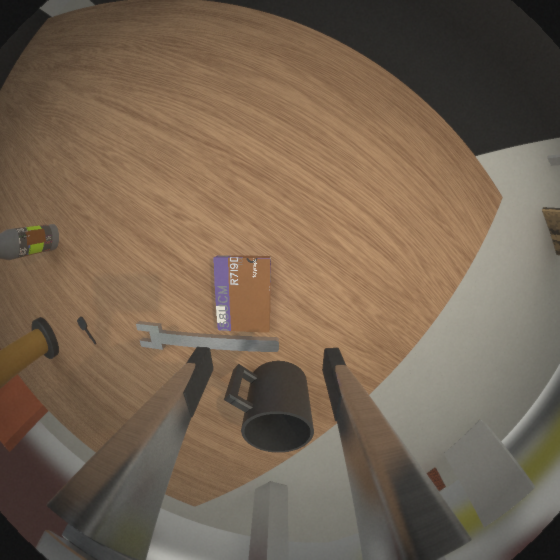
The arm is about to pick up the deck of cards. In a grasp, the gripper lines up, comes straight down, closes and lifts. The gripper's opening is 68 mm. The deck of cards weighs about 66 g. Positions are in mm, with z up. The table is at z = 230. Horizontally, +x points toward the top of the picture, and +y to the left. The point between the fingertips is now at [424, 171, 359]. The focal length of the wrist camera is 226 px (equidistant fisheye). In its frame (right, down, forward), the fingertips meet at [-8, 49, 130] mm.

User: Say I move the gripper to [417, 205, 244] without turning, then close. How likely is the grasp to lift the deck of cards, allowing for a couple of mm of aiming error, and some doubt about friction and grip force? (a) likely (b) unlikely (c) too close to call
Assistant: c

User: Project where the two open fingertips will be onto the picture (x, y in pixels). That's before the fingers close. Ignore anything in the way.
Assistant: [212, 305] and [273, 306]

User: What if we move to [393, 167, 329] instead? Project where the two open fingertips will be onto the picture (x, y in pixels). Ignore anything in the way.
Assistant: [231, 371] and [317, 371]

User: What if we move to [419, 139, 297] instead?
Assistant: [268, 325] and [346, 324]

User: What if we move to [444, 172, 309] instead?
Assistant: [225, 302] and [312, 301]

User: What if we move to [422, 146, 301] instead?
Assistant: [259, 324] and [340, 323]
